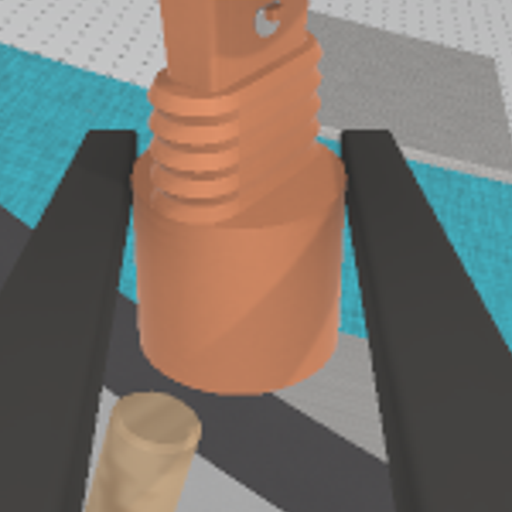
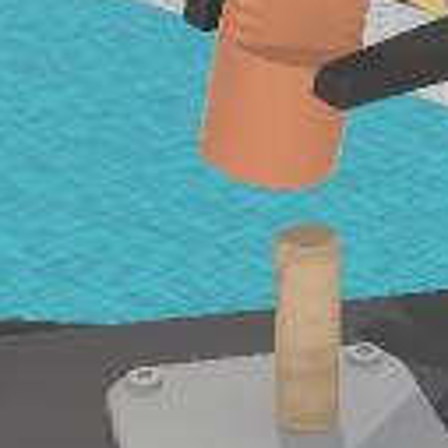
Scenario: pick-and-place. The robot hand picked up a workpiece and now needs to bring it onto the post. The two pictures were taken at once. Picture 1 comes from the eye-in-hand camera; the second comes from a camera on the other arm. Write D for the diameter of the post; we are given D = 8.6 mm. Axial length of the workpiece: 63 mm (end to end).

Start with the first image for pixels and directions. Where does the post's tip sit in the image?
(157, 417)

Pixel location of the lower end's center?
(238, 334)

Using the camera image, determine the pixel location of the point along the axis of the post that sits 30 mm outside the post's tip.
(234, 153)

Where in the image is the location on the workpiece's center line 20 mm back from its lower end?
(238, 143)

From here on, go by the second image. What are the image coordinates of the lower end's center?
(267, 153)

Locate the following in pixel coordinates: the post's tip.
(307, 234)

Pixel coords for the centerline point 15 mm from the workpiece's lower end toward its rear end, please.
(288, 48)

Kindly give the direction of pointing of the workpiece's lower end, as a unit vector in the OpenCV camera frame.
[-0.19, 0.82, 0.54]

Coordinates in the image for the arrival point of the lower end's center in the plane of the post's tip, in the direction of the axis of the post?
(268, 228)

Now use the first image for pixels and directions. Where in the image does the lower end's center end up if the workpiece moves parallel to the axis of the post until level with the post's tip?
(212, 415)

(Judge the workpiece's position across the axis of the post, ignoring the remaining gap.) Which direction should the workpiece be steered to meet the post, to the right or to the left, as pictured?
It should be steered to the left.

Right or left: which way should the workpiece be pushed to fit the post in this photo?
It should be pushed to the left.

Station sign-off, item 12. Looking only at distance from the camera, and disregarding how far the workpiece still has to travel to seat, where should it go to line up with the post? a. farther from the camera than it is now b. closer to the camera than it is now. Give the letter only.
b

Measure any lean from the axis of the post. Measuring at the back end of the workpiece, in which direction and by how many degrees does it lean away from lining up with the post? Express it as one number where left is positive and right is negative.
+14°

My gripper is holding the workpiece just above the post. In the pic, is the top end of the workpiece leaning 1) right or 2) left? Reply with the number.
2
